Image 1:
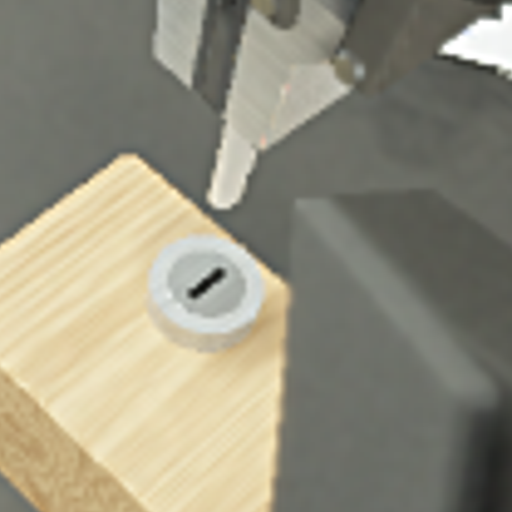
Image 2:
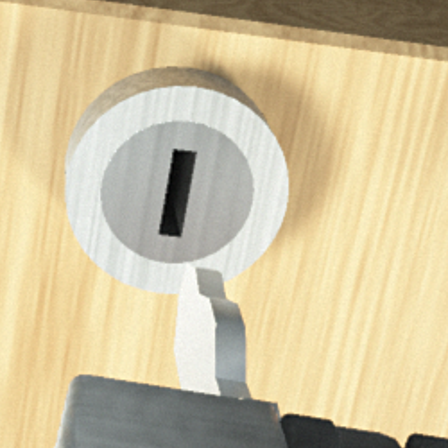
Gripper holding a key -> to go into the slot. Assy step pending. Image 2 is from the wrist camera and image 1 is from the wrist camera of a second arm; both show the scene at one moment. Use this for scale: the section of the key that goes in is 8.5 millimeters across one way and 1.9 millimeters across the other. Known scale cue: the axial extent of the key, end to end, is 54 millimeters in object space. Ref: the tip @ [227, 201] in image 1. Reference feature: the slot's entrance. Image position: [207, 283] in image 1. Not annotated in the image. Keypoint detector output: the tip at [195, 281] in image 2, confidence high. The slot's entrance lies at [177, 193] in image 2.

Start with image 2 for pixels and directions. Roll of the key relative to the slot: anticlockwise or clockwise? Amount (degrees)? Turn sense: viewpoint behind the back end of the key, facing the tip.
3 deg clockwise

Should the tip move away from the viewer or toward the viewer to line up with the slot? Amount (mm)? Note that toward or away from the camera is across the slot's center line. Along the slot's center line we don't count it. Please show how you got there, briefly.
Image 2: tip at [195, 281], slot at [177, 193]
Image 1: tip at [227, 201], slot at [207, 283]
Let g be the gap along the axis, d the offset away from image 2's camera, and s the offset to the right in image 2
s ≈ -0.3 mm
In image 2 it looks 6.6 mm out along the axis: 0.39 g + 0.92 d = 6.6
In image 1 it looks 14.3 mm out along the axis: 0.56 g - 0.82 d - 0.13 s = 14.3
Solving: g = 22.2 mm, d = -2.2 mm
Final answer: 2.2 mm away
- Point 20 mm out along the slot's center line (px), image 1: [223, 219]
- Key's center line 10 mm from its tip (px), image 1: [236, 166]
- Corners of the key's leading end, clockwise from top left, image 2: [186, 263], [212, 268], [204, 298], [178, 294]
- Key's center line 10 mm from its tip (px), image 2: [213, 352]
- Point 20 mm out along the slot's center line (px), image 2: [203, 294]
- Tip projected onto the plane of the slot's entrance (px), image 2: [168, 172]
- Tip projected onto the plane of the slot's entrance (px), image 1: [209, 273]

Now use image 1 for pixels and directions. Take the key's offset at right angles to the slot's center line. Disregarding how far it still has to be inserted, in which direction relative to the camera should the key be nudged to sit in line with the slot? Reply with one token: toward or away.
toward

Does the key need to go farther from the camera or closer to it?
Closer to the camera, by 2.3 mm.

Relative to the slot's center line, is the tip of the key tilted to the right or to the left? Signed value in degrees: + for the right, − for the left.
0
